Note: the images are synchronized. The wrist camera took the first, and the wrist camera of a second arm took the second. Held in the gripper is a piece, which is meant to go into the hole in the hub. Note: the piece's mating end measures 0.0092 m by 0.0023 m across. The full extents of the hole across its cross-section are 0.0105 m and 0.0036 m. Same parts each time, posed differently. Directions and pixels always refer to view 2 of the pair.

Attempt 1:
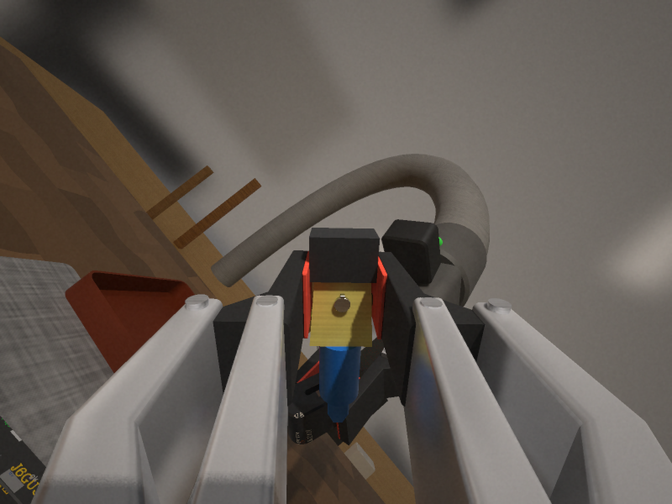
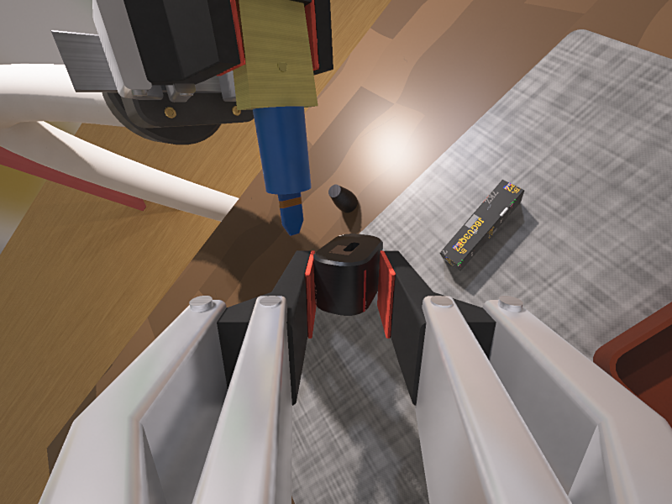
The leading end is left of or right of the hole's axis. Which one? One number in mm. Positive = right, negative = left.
-21.4

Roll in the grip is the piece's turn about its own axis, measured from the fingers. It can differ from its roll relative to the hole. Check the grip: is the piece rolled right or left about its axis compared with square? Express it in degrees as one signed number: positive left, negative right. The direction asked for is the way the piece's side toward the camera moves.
0

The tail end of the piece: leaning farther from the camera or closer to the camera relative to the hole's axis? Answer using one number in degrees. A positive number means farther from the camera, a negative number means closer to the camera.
-5

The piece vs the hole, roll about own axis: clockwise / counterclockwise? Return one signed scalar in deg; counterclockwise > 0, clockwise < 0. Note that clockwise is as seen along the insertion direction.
-29
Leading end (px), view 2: (294, 234)
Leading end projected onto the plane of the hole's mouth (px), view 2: (295, 240)
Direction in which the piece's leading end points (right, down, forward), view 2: [0.05, 0.90, 0.43]

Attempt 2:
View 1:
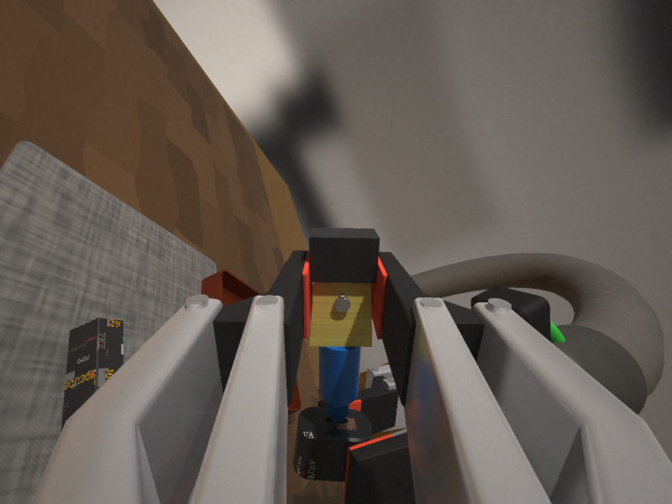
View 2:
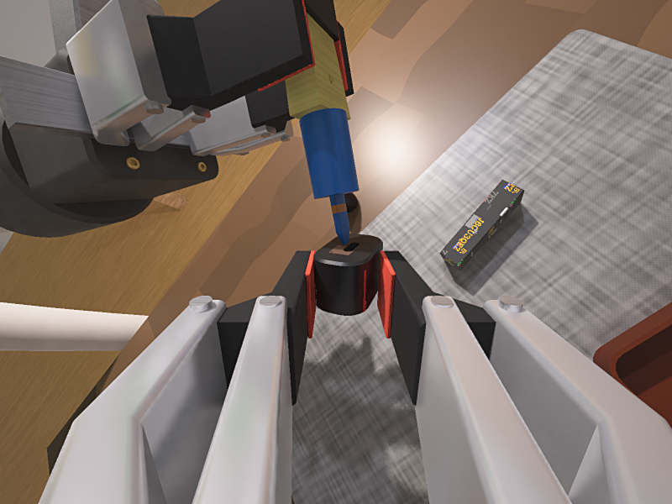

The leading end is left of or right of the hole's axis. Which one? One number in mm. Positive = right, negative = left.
-2.2

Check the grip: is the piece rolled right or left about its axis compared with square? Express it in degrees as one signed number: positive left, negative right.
0

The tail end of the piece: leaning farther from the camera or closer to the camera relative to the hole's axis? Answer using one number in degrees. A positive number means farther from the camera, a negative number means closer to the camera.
11

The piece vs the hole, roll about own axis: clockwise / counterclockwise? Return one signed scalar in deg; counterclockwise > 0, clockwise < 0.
-2
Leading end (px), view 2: (345, 243)
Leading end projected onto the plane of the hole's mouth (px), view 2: (345, 246)
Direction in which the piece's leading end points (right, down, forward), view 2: [0.18, 0.97, 0.16]

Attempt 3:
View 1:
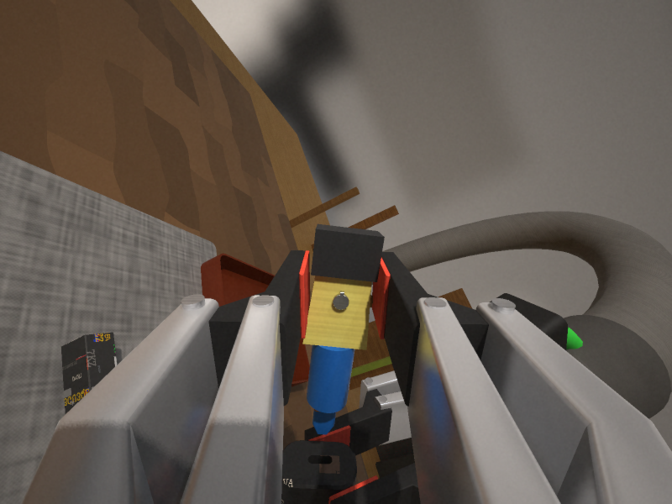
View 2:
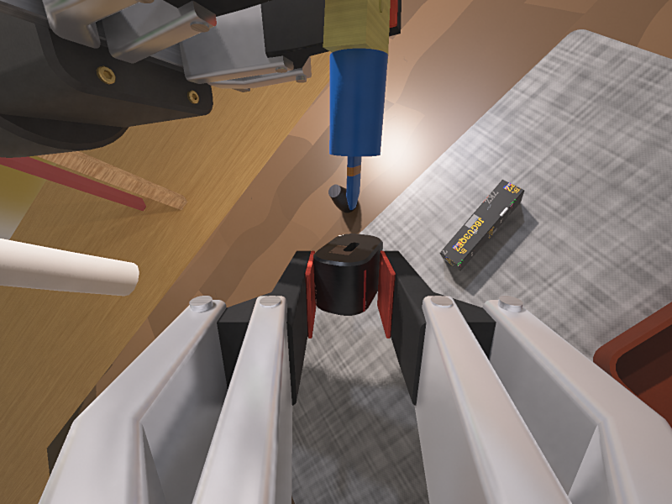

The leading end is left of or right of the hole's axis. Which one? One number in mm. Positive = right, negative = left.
0.3

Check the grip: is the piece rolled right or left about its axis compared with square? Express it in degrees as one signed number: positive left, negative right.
0

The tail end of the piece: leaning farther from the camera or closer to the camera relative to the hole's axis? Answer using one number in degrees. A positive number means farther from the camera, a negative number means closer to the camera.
-4

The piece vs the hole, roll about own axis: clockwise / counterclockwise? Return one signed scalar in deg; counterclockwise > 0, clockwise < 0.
0
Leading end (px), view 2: (352, 208)
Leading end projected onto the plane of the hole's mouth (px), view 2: (352, 246)
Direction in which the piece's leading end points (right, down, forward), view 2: [-0.01, 0.91, 0.41]

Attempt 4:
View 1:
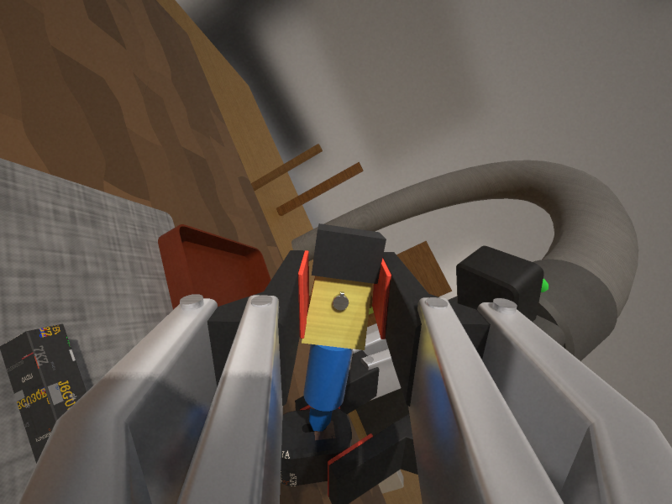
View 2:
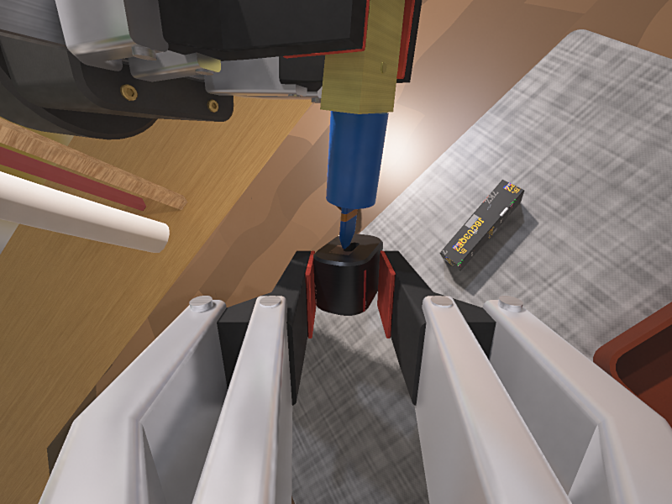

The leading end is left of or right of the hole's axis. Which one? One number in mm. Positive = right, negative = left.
-2.0

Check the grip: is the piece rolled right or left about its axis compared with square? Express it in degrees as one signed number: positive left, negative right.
-1

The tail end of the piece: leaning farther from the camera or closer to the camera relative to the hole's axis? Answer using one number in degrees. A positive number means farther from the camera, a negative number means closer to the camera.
-10

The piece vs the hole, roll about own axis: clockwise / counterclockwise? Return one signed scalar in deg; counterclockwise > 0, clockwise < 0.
-8
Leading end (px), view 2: (346, 246)
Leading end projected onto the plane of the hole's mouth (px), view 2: (346, 247)
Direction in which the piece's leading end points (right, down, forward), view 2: [-0.07, 0.86, 0.51]
